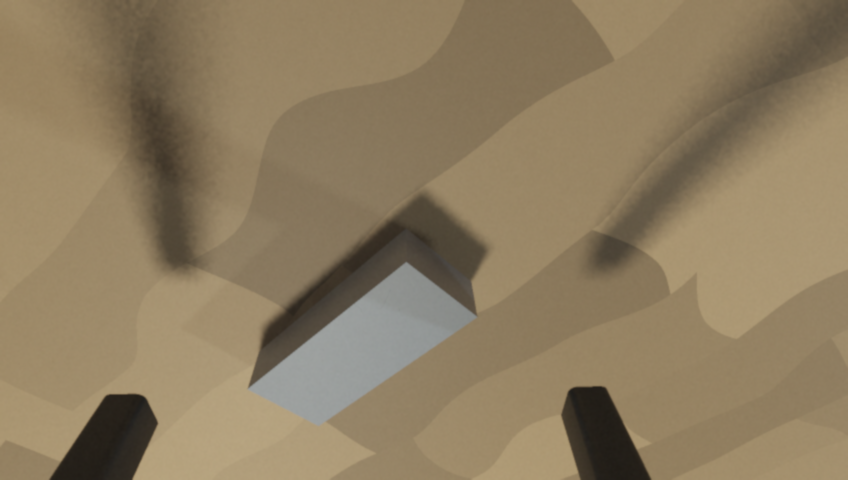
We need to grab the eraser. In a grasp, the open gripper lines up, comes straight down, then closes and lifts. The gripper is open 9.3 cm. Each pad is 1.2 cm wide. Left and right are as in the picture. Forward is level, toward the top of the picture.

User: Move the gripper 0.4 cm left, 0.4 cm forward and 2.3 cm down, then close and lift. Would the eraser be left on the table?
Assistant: No.

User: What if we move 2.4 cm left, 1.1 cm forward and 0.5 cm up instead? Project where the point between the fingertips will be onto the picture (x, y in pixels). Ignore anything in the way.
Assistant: (237, 399)

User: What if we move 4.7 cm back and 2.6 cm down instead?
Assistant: (377, 429)

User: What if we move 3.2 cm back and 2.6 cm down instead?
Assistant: (375, 399)
